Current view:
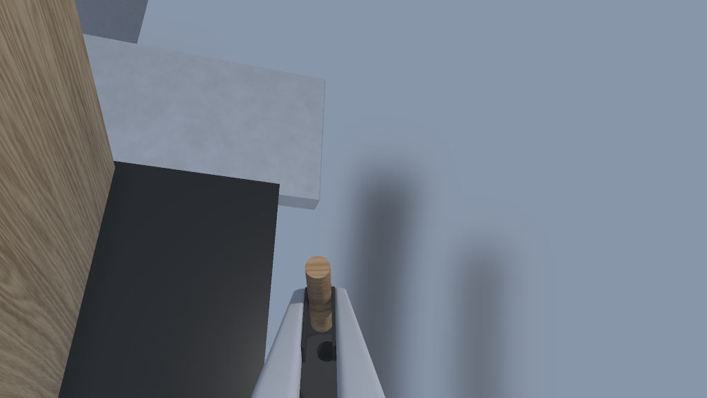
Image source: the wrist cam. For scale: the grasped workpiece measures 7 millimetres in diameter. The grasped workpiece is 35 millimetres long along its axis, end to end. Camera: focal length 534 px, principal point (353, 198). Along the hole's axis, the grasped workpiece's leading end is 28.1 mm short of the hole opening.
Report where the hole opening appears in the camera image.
(327, 351)
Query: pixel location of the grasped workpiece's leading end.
(322, 322)
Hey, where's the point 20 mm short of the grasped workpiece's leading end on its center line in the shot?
(319, 292)
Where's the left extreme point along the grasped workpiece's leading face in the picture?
(311, 323)
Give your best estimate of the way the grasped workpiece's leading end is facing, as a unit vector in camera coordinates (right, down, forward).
[-0.01, 0.62, 0.79]
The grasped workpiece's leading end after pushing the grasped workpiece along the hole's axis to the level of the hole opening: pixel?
(324, 355)
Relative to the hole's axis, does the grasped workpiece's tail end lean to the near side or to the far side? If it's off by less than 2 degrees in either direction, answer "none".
none
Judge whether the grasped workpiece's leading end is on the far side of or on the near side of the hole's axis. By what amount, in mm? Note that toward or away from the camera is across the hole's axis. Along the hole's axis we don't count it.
1 mm to the near side
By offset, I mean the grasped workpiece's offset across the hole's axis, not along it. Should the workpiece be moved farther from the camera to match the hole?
Yes
